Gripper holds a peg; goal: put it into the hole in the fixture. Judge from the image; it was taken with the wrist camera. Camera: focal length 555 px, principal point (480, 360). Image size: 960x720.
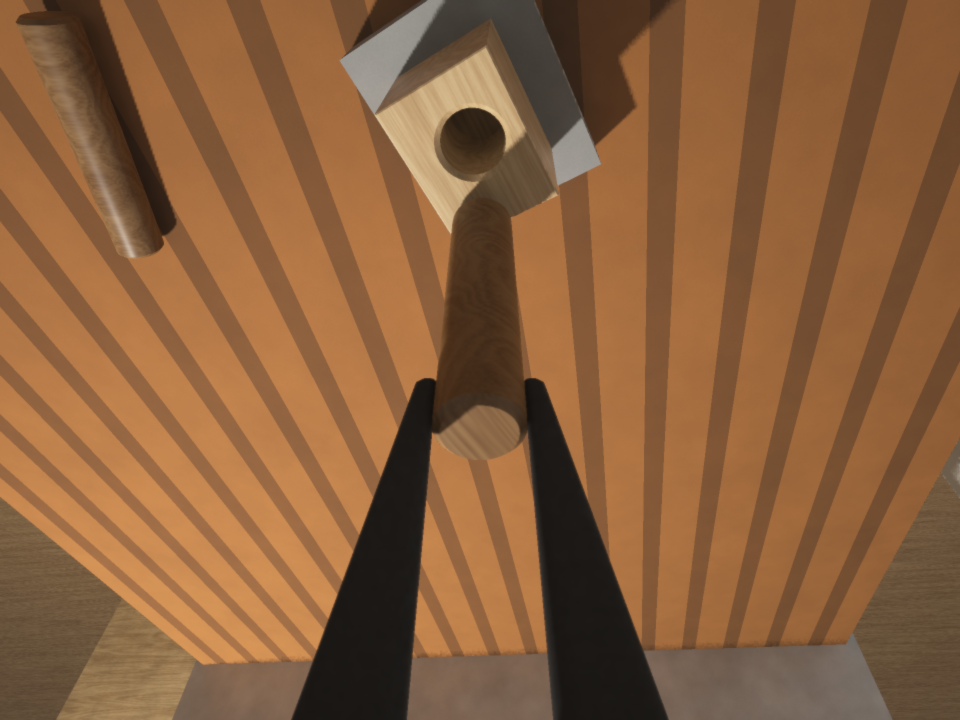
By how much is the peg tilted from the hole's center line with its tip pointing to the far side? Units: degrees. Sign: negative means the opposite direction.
0.6
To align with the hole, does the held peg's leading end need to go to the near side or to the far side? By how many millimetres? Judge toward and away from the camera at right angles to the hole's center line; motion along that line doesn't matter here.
29.7 mm to the near side
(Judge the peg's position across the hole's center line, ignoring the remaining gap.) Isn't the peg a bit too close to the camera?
No
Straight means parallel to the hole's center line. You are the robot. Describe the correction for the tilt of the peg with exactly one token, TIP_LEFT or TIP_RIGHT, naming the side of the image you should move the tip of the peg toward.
TIP_RIGHT
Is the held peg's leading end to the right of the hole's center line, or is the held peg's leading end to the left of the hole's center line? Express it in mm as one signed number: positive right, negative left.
6.8
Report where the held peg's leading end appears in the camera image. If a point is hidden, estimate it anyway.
(482, 223)
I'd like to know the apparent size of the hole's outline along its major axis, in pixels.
68
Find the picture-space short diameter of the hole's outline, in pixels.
66
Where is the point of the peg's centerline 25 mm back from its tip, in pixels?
(481, 255)
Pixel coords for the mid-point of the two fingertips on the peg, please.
(479, 384)
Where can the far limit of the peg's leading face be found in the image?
(479, 245)
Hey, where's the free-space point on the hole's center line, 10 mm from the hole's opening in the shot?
(471, 154)
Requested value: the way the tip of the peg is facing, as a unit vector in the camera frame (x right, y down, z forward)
[0.01, -0.64, 0.77]
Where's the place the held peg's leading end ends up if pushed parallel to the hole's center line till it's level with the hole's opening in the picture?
(482, 222)
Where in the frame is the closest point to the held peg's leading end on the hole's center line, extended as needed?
(472, 145)
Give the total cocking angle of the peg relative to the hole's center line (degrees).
2.0
